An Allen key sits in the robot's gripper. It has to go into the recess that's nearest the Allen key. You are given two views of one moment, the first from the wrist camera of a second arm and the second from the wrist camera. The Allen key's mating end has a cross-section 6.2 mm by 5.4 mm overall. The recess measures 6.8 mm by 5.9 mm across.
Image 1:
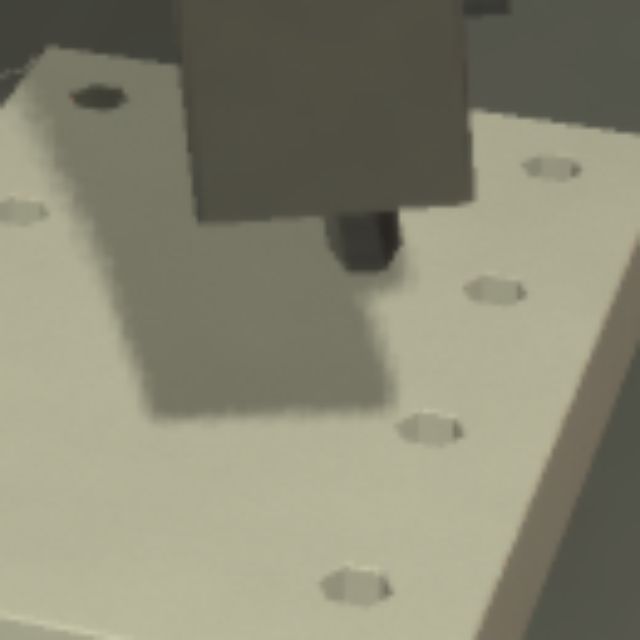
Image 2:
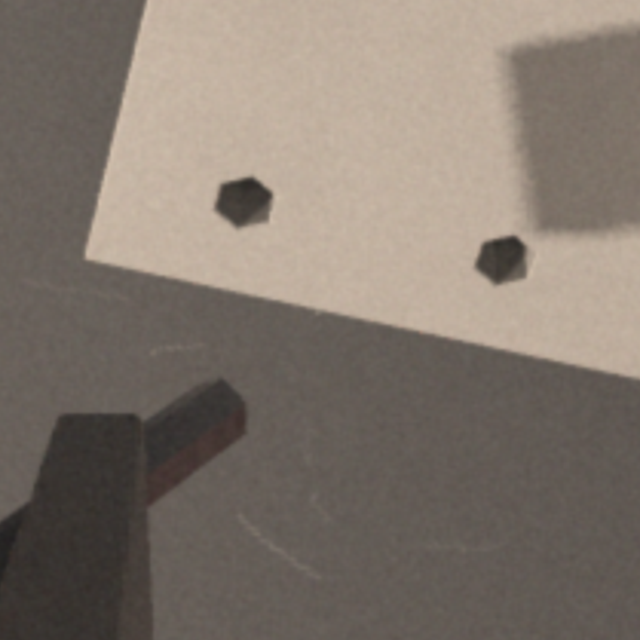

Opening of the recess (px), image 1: (356, 585)
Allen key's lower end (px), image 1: (366, 247)
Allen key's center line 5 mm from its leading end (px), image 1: (360, 217)
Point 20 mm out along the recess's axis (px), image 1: (368, 390)
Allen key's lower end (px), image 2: (224, 407)
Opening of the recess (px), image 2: (245, 203)
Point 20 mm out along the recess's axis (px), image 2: (229, 321)
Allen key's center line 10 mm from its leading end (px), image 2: (152, 459)
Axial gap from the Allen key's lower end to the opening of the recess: 33.5 mm
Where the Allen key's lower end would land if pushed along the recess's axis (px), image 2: (252, 195)
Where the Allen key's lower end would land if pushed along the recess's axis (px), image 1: (345, 579)

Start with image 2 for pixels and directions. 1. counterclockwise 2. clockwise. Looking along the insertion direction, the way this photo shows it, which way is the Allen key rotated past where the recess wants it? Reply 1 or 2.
1

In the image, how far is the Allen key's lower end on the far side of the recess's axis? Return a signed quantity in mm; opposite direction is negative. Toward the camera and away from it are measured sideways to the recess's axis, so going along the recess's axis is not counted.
-1.1

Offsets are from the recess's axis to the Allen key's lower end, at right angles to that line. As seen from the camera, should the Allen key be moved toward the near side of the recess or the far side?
far

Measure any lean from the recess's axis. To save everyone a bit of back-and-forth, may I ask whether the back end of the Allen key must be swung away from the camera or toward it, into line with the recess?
Away

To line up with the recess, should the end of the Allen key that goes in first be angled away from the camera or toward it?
toward

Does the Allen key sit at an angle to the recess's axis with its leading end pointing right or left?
Right

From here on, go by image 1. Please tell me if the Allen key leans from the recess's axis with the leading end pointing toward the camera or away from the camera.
Away

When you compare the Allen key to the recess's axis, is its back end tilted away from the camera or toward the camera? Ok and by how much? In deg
Toward, 32.8 deg
